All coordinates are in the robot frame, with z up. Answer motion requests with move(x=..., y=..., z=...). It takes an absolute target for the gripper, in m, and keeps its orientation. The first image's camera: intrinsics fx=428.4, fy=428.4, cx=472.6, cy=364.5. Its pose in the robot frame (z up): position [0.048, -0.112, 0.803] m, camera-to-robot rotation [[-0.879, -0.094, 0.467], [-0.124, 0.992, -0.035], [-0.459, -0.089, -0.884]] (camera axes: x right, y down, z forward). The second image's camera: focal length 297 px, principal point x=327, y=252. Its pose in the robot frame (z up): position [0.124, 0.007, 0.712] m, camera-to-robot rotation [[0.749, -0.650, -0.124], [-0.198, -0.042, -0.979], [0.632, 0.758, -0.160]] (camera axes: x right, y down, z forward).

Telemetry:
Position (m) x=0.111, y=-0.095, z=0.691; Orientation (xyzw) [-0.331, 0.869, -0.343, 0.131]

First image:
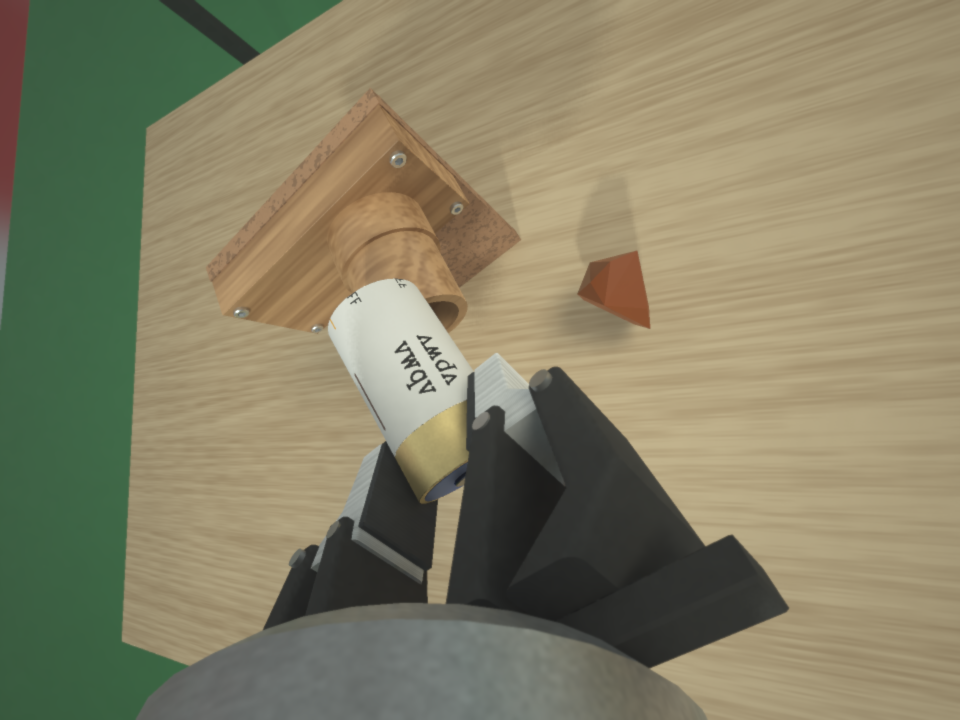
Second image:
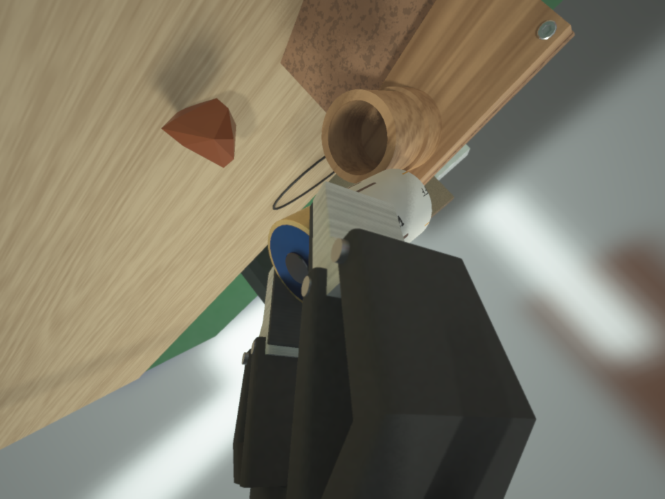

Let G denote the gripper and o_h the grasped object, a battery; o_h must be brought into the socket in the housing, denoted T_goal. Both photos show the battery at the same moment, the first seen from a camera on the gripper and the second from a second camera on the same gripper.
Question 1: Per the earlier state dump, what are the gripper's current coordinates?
x=0.111, y=-0.095, z=0.691
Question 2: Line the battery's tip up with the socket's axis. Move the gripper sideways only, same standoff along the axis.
move(x=0.114, y=-0.093, z=0.654)
